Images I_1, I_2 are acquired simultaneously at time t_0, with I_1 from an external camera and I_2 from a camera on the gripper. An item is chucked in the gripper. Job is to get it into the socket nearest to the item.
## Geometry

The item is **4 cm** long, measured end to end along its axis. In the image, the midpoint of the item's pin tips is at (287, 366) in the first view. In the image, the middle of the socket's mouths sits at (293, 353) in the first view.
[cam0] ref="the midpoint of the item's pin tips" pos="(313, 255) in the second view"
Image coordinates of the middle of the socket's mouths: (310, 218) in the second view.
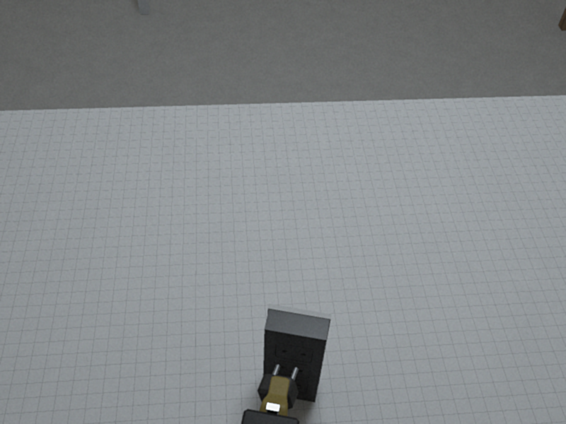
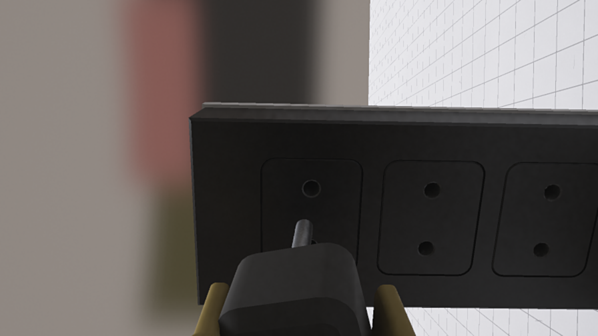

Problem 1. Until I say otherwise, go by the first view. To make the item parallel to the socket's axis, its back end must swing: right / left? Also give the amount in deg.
9° right
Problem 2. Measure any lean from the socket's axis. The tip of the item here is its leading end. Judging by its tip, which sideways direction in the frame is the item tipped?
Right
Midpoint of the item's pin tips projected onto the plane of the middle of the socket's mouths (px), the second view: (311, 230)
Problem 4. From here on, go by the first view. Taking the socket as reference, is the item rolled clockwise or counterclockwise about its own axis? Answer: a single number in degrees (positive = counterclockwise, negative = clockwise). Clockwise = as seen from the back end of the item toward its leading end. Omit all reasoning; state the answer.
+15
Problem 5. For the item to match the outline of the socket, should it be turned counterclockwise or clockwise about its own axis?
Clockwise
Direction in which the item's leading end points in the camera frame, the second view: [0.10, -0.40, 0.91]
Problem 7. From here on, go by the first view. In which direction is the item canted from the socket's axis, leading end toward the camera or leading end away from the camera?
Away
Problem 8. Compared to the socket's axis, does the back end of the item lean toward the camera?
Yes
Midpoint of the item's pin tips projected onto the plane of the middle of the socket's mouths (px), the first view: (289, 352)
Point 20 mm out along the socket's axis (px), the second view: (313, 248)
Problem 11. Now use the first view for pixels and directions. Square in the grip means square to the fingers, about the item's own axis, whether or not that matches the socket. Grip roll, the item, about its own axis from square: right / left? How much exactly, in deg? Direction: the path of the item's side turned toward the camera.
16° left
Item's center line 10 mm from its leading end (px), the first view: (283, 375)
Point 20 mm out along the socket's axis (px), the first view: (290, 371)
